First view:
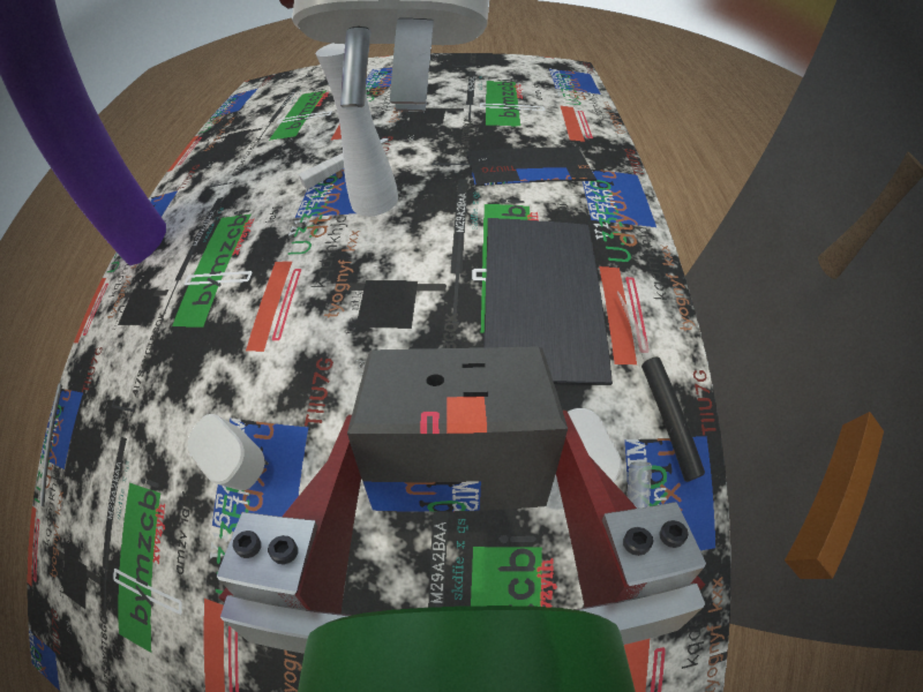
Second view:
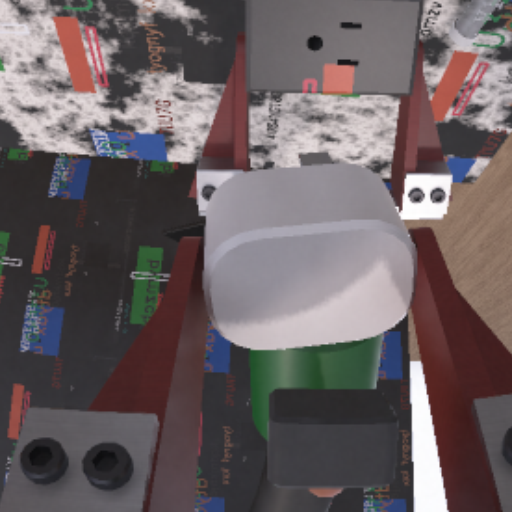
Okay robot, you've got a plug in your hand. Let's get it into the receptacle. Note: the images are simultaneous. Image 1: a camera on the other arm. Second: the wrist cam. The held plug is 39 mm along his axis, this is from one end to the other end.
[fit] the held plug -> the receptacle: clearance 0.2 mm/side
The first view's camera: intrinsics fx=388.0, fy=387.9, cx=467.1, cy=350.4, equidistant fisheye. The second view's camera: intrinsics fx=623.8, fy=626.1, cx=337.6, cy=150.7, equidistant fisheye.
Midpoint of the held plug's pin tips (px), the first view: [382, 107]
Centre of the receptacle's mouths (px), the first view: [456, 379]
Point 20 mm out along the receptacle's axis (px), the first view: [455, 317]
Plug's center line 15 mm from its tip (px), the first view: [388, 36]
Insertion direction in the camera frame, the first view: [0.00, 0.81, 0.58]
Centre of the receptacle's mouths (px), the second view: [333, 43]
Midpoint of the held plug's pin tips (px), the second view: [291, 182]
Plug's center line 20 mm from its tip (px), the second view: [301, 231]
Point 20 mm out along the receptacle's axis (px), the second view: [337, 69]
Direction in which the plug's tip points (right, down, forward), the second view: [-0.16, -0.42, 0.89]
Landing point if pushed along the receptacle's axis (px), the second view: [290, 57]
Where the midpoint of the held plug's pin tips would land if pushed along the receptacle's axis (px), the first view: [407, 392]
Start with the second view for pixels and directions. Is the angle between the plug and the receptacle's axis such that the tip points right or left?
Left
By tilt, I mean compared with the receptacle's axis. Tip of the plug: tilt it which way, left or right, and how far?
6° to the right
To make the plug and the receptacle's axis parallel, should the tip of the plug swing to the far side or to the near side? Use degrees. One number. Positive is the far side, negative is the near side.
-6
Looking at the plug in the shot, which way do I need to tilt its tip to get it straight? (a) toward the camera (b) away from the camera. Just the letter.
a
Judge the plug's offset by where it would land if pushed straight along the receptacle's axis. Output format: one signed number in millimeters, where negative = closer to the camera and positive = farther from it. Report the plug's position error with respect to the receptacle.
3.4
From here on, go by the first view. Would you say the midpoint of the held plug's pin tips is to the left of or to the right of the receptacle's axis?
Left
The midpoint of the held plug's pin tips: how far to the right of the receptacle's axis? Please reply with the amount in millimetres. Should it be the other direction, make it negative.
-13.7
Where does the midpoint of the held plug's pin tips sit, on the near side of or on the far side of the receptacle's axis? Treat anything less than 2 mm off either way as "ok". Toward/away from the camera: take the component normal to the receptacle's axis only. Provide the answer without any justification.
Near side
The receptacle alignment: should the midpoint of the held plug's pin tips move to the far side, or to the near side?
Far side
